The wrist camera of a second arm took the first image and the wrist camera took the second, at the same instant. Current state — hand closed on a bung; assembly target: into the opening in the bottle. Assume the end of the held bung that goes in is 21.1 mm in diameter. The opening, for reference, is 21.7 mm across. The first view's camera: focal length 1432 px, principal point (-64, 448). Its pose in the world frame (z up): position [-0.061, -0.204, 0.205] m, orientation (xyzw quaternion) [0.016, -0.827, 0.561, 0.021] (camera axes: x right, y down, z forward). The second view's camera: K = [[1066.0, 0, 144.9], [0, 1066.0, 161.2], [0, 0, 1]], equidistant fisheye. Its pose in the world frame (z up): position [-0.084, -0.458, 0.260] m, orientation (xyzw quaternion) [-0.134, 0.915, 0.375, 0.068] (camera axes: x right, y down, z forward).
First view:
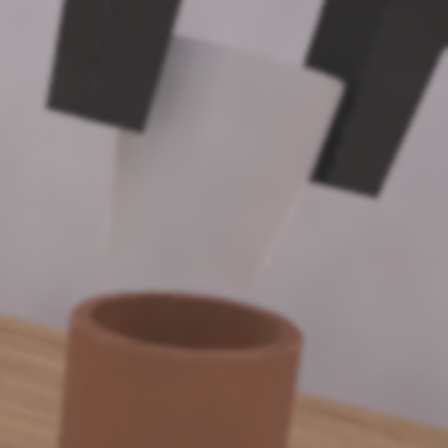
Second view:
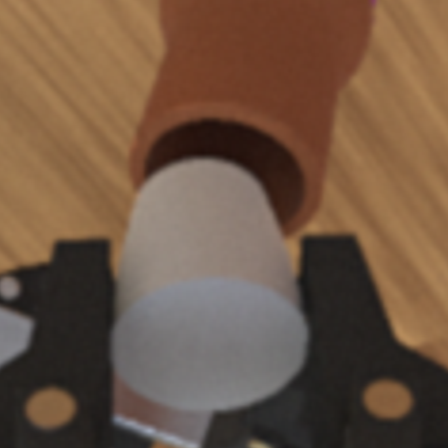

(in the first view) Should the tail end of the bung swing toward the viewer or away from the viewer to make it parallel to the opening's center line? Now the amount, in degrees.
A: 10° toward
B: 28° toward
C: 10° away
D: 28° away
A

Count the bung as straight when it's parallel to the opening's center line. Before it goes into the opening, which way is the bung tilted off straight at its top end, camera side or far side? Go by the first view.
Far side

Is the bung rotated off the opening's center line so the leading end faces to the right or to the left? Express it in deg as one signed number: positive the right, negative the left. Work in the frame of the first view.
-10

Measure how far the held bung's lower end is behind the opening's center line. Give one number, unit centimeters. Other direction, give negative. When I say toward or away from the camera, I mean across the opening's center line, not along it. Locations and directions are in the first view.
-0.11

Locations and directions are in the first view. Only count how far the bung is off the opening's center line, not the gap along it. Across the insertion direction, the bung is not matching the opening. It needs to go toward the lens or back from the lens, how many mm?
Back from the lens, 1.1 mm.
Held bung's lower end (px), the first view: (176, 271)
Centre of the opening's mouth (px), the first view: (185, 321)
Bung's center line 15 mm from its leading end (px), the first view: (216, 137)
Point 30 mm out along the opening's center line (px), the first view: (219, 47)
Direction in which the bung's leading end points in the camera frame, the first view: [-0.26, 0.94, 0.23]
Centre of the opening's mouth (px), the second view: (224, 181)
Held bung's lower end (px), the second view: (200, 212)
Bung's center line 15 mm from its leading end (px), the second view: (206, 295)
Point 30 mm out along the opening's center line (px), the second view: (177, 362)
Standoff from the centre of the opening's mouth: 0.58 cm
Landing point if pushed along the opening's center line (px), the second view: (209, 181)
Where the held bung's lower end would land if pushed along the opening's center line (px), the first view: (170, 322)

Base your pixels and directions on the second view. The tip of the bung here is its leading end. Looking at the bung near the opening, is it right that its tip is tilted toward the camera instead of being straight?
No

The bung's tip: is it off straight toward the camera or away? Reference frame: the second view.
Away, by 7°.
